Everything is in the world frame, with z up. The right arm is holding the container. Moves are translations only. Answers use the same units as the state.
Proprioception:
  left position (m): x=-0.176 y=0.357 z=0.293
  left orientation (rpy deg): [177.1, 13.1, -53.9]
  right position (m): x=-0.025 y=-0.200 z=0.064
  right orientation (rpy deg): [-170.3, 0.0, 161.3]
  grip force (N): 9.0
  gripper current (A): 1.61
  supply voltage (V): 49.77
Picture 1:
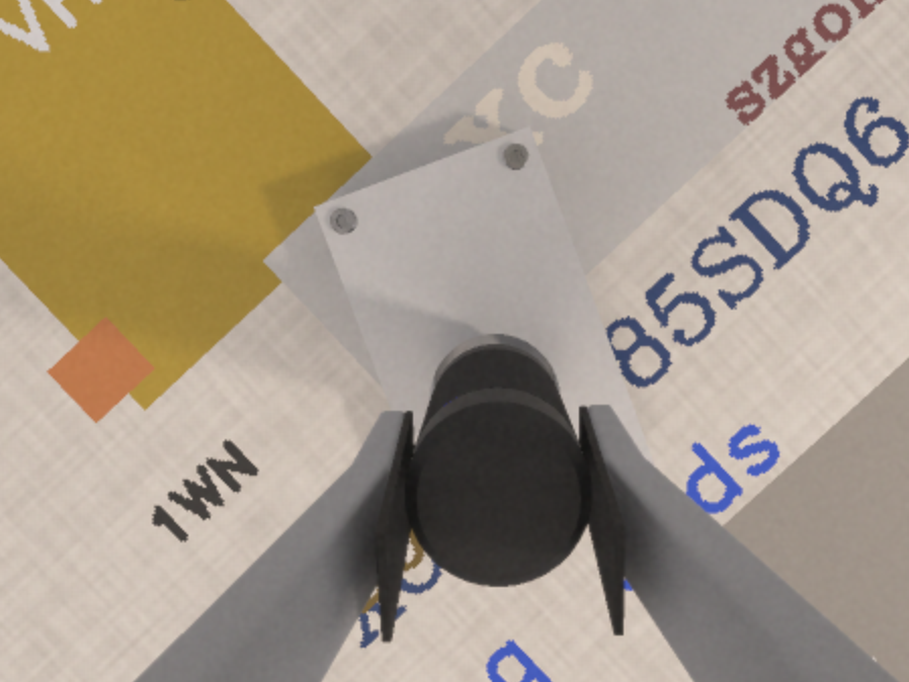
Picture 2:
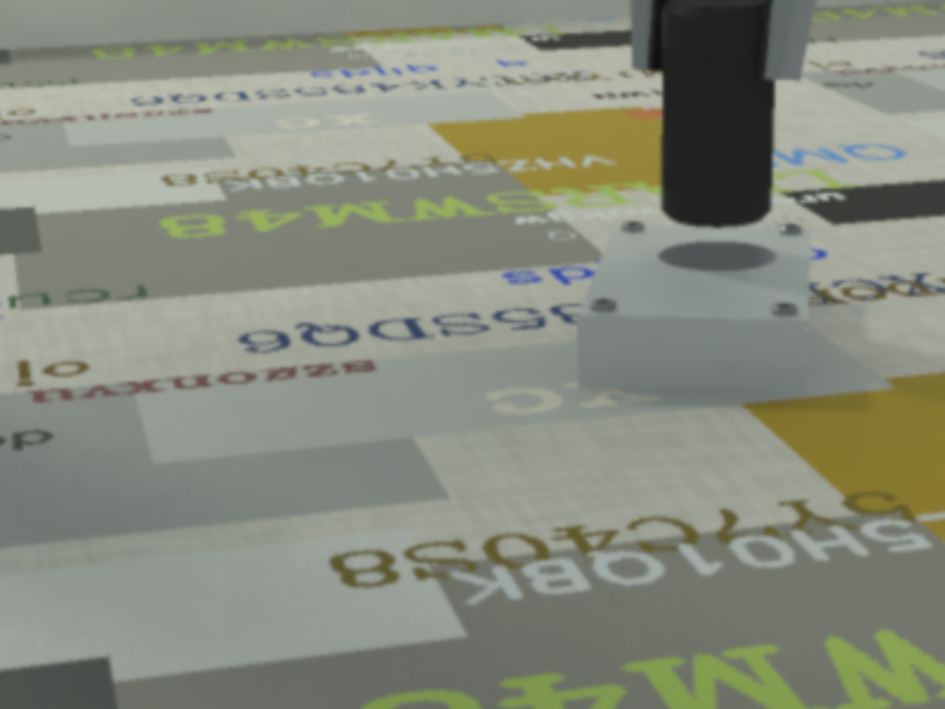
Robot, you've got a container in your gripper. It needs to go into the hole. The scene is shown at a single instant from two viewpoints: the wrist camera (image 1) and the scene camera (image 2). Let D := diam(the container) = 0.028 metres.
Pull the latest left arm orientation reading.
[177.1, 13.1, -53.9]
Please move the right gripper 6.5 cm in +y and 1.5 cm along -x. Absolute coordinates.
x=-0.040 y=-0.135 z=0.064
